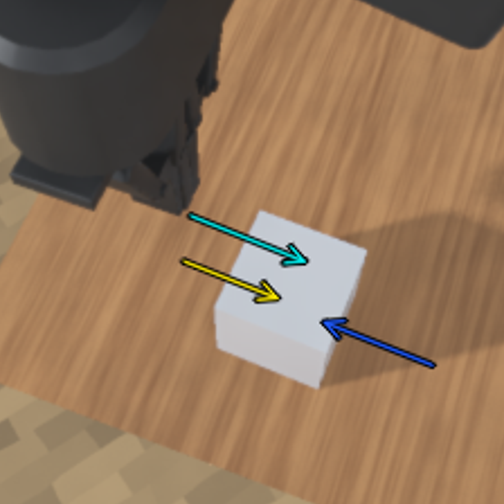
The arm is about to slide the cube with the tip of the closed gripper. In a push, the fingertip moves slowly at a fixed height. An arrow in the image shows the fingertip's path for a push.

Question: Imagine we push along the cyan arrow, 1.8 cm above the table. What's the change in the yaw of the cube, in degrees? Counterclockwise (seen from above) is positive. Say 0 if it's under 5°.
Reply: -37
